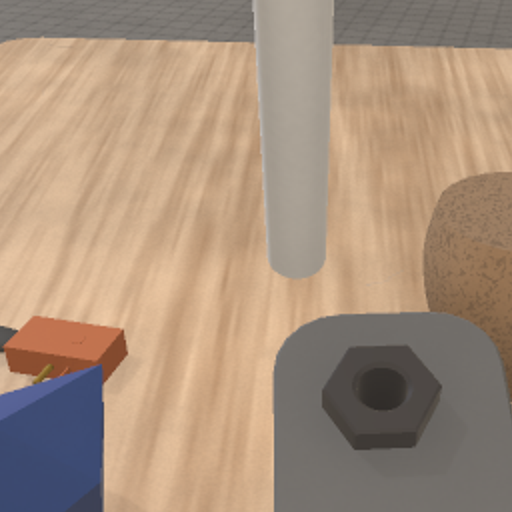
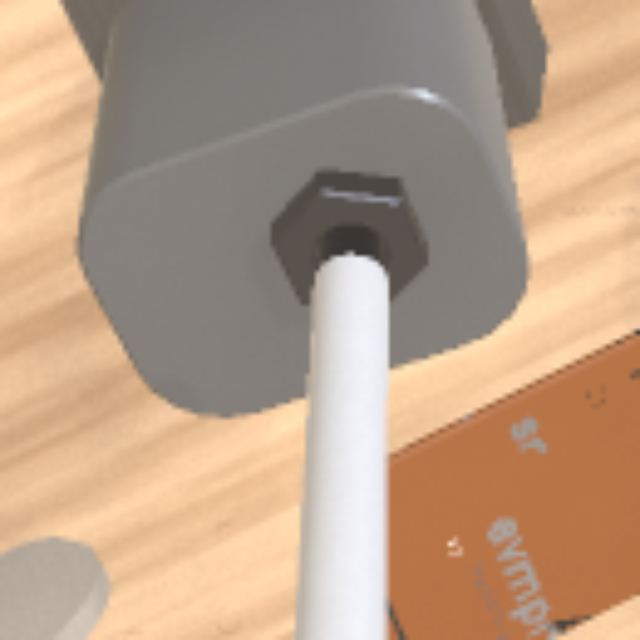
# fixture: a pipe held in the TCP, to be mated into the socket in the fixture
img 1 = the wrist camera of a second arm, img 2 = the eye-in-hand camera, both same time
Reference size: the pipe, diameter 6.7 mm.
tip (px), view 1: (296, 255)
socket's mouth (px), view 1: (382, 386)
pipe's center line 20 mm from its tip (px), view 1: (295, 125)
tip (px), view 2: (351, 285)
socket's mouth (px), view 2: (350, 255)
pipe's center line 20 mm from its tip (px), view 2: (346, 426)
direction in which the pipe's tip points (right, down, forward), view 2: [0.04, -0.59, 0.81]
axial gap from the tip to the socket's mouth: 22.7 mm
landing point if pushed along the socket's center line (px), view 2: (346, 159)
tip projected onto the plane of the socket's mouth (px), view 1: (301, 366)
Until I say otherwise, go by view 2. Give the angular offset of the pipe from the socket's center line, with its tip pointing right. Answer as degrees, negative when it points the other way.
2
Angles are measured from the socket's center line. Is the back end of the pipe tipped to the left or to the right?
left
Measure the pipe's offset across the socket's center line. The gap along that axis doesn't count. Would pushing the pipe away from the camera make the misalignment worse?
No
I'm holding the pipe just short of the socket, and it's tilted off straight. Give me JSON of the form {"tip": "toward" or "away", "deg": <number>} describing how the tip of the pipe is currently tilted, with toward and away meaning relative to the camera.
{"tip": "toward", "deg": 2}
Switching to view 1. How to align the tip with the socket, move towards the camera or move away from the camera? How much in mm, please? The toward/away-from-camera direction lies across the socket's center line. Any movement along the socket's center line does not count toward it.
towards, 3.0 mm
